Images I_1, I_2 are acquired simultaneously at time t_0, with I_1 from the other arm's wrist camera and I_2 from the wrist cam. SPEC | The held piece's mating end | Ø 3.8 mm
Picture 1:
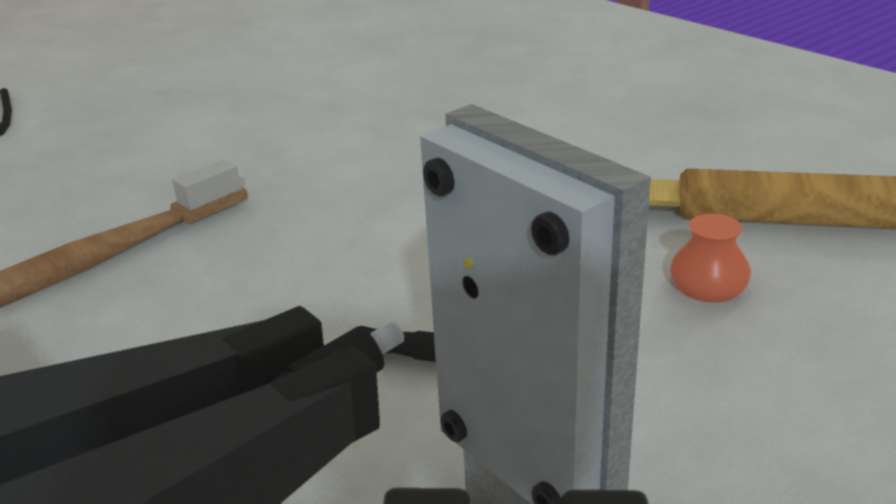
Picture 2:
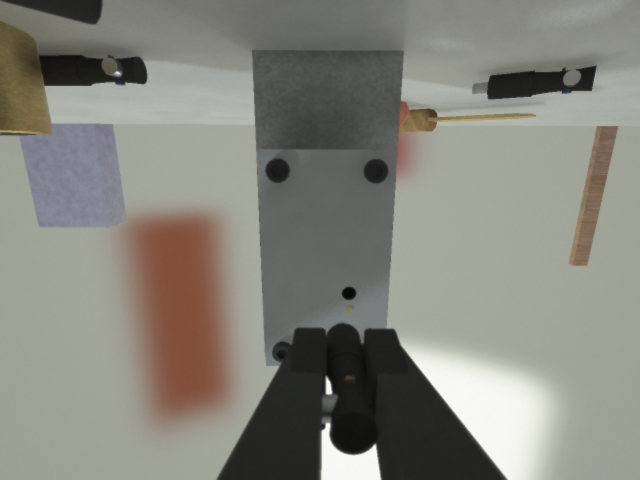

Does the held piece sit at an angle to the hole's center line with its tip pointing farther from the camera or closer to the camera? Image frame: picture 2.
farther

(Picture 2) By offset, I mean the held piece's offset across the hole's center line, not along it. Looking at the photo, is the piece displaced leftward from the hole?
Yes

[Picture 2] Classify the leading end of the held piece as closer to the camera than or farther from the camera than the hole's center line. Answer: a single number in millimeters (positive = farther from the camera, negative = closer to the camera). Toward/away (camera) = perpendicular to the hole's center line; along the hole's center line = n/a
0.8

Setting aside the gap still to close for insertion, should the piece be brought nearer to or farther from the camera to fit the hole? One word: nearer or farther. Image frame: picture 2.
nearer

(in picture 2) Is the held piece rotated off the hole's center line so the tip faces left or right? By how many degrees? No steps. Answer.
left, 1°
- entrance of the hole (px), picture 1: (470, 287)
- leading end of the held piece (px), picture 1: (397, 331)
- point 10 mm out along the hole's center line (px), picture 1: (425, 310)
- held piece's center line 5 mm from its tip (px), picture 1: (372, 346)
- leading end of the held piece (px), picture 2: (341, 328)
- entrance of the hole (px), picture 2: (349, 293)
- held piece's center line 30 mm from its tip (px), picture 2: (351, 411)
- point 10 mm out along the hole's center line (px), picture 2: (351, 308)
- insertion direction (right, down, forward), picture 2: [0.01, -0.26, 0.97]
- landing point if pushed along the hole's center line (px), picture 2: (338, 297)
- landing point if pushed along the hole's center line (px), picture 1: (481, 288)
